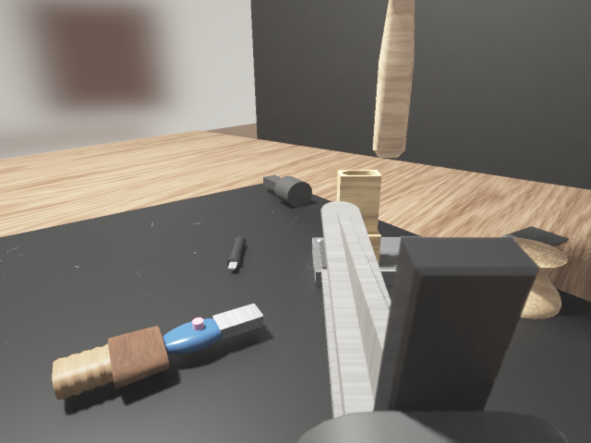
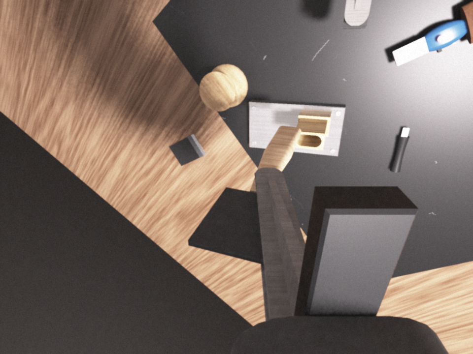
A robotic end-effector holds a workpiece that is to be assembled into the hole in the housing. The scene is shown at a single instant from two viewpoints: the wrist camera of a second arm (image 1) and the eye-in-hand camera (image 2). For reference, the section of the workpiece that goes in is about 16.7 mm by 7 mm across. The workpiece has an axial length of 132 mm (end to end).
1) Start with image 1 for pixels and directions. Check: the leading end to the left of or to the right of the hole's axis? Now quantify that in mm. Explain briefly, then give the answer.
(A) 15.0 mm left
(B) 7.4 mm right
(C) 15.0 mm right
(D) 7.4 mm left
Leading end at [388, 157], hole at [359, 173]
Gap along the axis ≈ 11.8 mm
Pushed straight in, it lands at [386, 178]
Its miss has a component of 27.5 px to the right
Scale that way ≈ 1.83 px/mm
Offset = 27.5 / 1.83 = 15.0 mm
Answer: C

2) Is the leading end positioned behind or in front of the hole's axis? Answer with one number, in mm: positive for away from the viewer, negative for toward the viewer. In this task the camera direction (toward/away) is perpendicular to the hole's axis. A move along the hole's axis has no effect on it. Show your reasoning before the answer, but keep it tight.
Image 1: leading end at [388, 157], hole at [359, 173]
Image 2: leading end at [290, 129], hole at [308, 140]
Let g be the gap along the axis, d the offset away from image 1's camera, and s the offset to the right in image 1
s ≈ 15.0 mm
In image 1 it looks 8.9 mm out along the axis: 0.97 g + 0.25 d - 0.01 s = 8.9
In image 2 it looks -4.5 mm out along the axis: 0.37 g + 0.93 d - 0.01 s = -4.5
Solving: g = 11.7 mm, d = -9.3 mm
Answer: -9.3

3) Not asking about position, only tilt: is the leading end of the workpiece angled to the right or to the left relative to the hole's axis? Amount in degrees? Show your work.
Leading end at [388, 157]
50 mm back along its center line: [397, 53]
If it were straight, that would be at [397, 53]
The difference has a component of 0.0 px to the right
At about 2.15 px/mm, that's 0.0 / 2.15 = 0.0 mm
Its tail end leans asin(0.0 / 50) = 0° that way
Answer: 0°

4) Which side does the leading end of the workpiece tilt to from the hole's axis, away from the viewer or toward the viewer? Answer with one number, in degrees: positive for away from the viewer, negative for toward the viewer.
0
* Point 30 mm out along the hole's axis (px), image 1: [362, 118]
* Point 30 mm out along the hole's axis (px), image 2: [303, 156]
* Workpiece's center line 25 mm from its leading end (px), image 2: [284, 141]
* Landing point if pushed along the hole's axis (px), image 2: [293, 124]

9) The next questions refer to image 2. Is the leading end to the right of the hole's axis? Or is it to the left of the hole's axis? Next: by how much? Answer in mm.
15.7 mm left

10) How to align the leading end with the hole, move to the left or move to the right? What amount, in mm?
15.7 mm right
